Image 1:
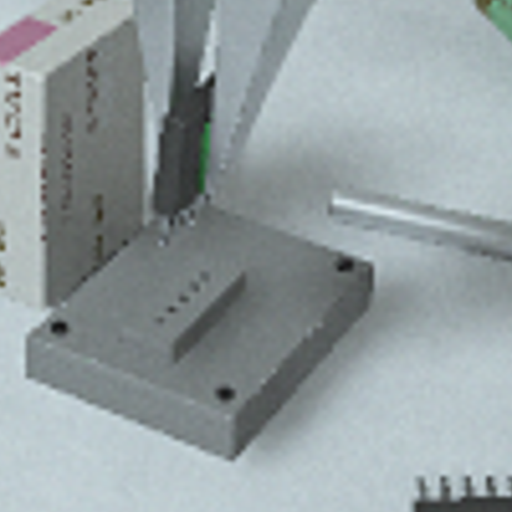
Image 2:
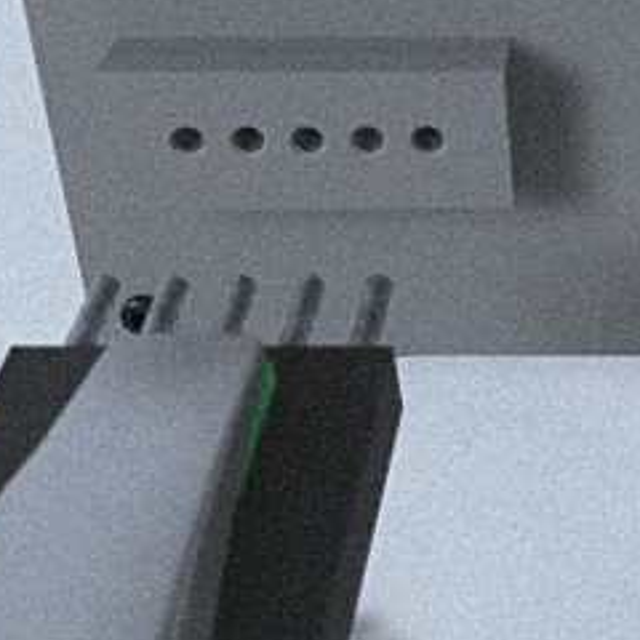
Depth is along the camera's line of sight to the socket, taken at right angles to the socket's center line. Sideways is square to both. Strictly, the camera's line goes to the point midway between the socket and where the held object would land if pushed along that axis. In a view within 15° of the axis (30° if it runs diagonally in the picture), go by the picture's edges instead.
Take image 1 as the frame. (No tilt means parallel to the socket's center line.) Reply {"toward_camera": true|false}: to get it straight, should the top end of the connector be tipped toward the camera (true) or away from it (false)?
{"toward_camera": false}

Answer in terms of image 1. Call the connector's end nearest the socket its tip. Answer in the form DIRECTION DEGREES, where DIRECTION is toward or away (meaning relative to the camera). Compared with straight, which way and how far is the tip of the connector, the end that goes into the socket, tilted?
away 3

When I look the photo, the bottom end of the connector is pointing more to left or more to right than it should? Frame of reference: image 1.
left

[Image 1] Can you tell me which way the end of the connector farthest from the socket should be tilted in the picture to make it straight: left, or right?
Left
